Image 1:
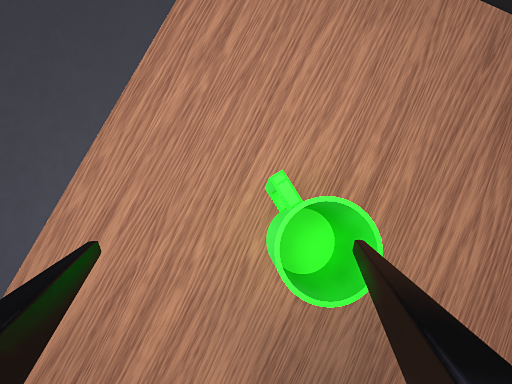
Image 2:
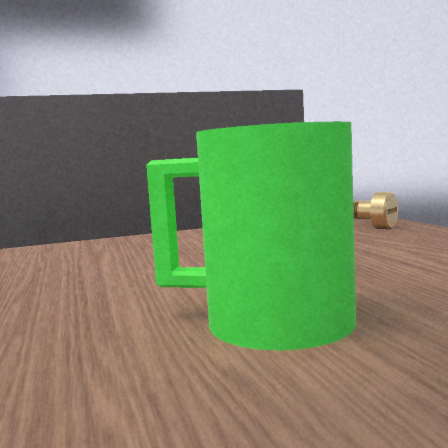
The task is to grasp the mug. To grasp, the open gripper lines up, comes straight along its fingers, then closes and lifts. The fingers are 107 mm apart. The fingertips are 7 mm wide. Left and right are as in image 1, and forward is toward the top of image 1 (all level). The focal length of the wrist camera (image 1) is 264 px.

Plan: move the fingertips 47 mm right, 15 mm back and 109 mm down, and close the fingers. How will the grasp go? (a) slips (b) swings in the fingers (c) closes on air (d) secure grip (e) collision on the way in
d
